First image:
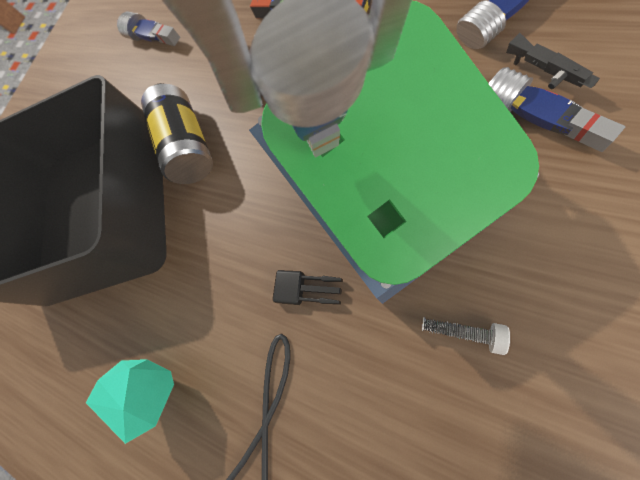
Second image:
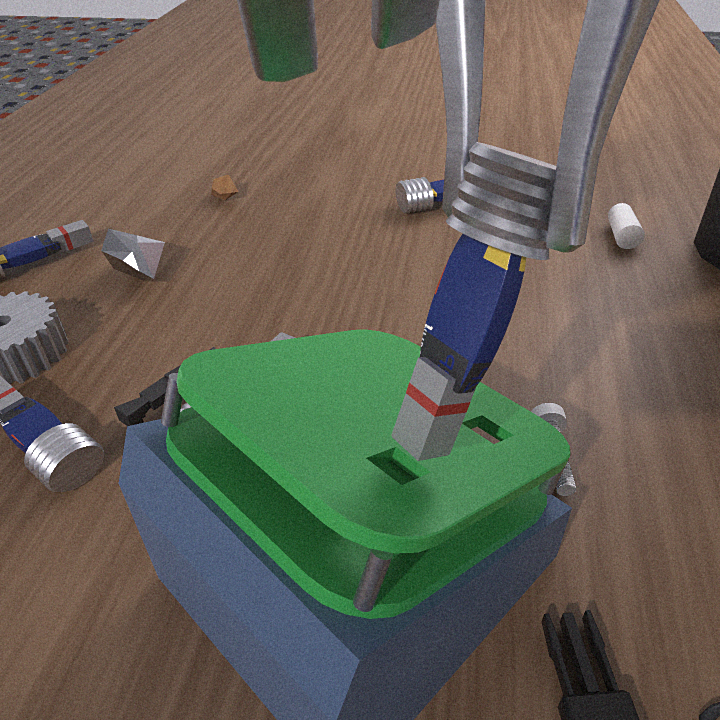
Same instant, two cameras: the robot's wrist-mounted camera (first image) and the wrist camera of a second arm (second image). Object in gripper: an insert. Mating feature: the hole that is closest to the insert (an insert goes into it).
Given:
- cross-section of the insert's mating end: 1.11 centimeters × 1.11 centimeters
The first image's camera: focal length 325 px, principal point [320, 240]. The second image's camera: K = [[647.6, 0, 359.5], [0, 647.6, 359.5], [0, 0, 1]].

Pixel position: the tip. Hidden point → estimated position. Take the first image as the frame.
[321, 140]
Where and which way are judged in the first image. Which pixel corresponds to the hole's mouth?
[325, 137]
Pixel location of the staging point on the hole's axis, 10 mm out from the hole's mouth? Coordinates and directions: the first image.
[324, 130]
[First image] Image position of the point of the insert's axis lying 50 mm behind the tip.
[315, 91]
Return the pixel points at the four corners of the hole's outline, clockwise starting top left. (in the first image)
[305, 134], [327, 117], [345, 139], [322, 157]
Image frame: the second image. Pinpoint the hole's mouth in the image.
[398, 465]
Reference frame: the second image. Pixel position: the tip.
[420, 446]
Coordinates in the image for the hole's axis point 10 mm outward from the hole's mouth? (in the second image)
[409, 433]
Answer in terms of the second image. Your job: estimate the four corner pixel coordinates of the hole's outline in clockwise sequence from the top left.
[365, 457], [395, 446], [430, 472], [401, 485]
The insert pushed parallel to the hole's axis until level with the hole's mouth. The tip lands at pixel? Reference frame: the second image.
[411, 470]
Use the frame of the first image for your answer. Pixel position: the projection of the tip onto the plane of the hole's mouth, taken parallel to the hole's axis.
[321, 144]
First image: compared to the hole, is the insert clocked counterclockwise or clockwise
clockwise
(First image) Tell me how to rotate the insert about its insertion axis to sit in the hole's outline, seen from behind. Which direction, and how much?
Counterclockwise, 11 degrees
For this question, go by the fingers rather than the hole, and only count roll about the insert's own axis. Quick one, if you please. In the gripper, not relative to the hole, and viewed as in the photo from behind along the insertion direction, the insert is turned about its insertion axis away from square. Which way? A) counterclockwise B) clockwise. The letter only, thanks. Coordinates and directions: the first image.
A
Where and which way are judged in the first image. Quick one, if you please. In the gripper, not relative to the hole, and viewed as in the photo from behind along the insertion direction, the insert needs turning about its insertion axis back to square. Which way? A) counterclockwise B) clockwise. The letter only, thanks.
B
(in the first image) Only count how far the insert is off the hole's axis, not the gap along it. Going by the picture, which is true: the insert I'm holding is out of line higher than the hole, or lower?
lower
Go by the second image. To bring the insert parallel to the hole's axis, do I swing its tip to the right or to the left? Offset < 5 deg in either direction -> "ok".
ok
